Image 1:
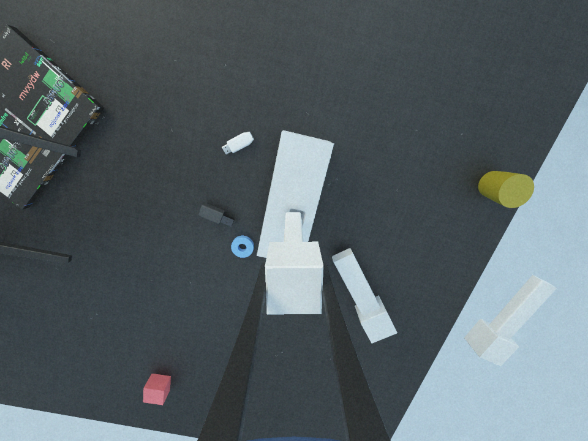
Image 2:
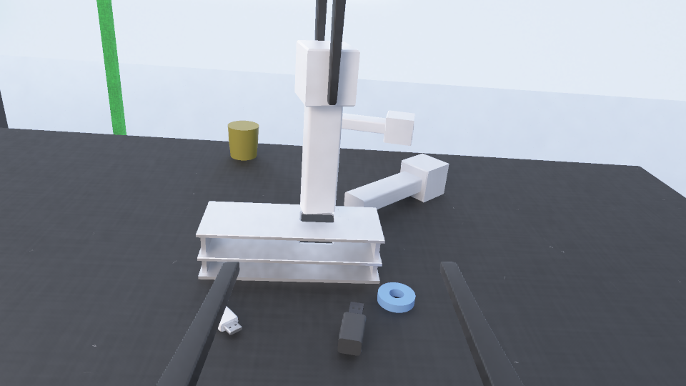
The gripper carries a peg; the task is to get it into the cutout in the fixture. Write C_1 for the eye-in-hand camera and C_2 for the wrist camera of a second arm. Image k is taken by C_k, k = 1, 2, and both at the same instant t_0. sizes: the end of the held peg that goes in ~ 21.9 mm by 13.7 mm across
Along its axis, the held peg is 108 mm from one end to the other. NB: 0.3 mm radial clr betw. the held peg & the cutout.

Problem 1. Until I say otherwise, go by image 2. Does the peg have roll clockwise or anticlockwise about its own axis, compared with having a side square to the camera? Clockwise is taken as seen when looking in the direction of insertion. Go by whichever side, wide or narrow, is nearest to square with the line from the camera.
anticlockwise
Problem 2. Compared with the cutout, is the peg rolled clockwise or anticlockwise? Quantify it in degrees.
13° anticlockwise
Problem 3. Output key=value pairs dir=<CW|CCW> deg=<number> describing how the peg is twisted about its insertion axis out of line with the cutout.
dir=CCW deg=13
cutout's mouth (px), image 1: (295, 221)
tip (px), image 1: (293, 223)
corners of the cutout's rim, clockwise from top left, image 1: (290, 209), (305, 212), (299, 234), (284, 231)
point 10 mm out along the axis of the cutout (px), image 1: (295, 225)
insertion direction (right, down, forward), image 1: [0.00, -0.33, 0.94]
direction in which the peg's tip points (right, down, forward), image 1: [-0.01, -0.33, 0.94]
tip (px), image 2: (317, 208)
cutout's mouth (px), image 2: (317, 216)
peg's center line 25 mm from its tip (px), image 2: (319, 174)
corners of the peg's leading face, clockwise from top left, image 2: (299, 205), (330, 203), (335, 212), (303, 214)
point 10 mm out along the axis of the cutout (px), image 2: (318, 203)
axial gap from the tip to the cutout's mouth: 6.9 mm
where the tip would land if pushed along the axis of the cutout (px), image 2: (317, 217)
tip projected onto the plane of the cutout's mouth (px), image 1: (293, 221)
